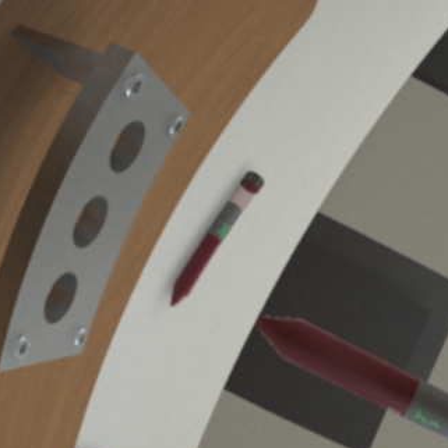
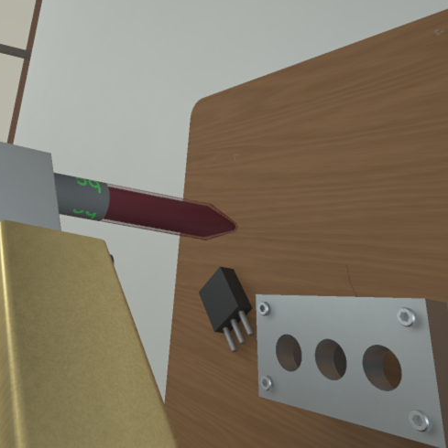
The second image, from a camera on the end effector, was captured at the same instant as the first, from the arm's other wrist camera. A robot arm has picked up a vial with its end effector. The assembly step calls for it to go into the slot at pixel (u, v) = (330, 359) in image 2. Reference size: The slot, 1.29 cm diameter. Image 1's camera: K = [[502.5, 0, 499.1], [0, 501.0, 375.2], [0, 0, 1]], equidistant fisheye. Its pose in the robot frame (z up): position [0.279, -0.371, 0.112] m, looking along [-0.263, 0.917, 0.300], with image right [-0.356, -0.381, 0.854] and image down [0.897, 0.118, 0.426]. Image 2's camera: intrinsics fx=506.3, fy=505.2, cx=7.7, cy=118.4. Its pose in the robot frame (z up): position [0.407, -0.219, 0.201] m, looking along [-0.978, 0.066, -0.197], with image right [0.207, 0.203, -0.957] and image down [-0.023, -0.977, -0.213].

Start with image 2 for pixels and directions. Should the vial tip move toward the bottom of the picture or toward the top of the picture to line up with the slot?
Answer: down
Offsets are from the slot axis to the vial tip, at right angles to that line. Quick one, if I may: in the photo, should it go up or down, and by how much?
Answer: Down, 37.7 mm
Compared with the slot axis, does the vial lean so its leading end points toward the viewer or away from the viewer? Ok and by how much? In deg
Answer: 1° away
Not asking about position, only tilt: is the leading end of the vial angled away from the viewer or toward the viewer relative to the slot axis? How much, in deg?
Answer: 1° away
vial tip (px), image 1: (258, 321)
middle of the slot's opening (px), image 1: (90, 222)
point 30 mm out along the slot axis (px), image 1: (190, 274)
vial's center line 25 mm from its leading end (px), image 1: (335, 360)
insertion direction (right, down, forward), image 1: [-0.85, -0.43, -0.30]
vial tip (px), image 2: (234, 227)
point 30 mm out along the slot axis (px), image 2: (254, 348)
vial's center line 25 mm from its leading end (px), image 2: (169, 214)
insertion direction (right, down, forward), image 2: [0.96, 0.21, 0.20]
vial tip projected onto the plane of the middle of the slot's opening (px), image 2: (338, 247)
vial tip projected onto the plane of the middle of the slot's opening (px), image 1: (141, 261)
